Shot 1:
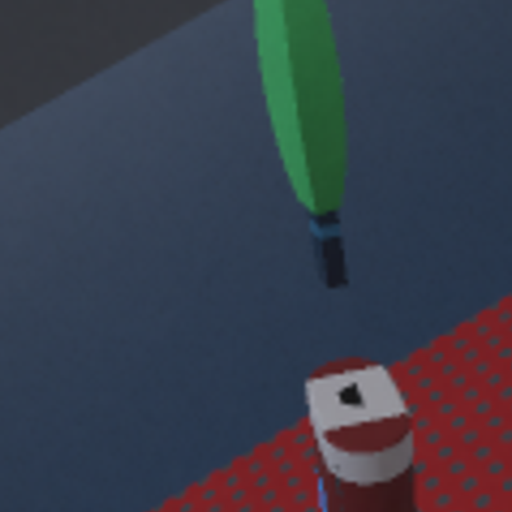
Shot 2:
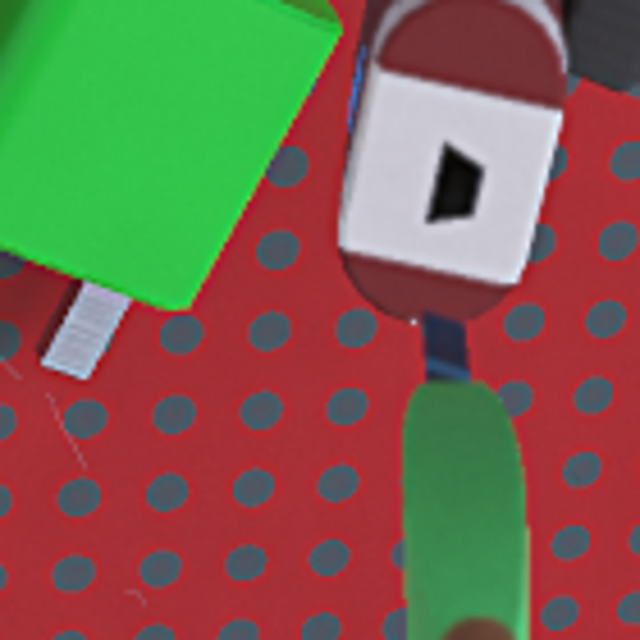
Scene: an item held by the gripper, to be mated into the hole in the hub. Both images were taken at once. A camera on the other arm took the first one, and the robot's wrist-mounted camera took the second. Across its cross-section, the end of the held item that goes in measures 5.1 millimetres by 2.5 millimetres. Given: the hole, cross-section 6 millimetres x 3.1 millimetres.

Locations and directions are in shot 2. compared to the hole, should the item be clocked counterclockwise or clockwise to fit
clockwise
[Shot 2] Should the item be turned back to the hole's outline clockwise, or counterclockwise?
clockwise
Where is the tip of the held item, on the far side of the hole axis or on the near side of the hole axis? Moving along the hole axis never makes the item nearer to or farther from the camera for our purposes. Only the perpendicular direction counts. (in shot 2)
Far side
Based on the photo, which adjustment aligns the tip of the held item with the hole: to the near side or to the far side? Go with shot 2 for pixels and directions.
Near side
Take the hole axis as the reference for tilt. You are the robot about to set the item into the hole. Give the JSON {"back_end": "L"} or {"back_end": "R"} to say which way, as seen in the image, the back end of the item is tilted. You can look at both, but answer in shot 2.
{"back_end": "R"}
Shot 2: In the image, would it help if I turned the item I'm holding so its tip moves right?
Yes
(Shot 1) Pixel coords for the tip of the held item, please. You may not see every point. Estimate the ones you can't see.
(331, 281)
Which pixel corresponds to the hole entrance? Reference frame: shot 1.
(350, 396)
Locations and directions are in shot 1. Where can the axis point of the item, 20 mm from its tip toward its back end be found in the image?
(311, 147)
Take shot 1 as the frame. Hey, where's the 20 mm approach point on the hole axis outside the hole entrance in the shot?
(338, 276)
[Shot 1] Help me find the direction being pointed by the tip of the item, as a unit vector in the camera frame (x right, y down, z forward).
[0.12, 0.81, 0.58]
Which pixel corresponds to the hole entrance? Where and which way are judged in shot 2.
(456, 187)
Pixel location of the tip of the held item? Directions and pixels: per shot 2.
(444, 346)
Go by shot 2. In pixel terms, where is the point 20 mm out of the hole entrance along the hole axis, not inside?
(456, 298)
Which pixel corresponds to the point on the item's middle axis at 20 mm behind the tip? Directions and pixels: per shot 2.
(457, 483)
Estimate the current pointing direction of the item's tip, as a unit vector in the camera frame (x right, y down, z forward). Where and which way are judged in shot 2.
[-0.10, -0.43, 0.90]
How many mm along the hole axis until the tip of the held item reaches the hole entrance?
16.8 mm
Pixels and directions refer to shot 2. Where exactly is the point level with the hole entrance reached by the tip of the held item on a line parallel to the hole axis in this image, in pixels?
(445, 251)
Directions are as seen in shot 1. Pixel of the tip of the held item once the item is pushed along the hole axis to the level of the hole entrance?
(341, 379)
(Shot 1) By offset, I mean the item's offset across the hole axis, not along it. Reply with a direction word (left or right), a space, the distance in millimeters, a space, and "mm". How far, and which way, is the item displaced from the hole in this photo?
left 1.0 mm
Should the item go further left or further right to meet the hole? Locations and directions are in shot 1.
right
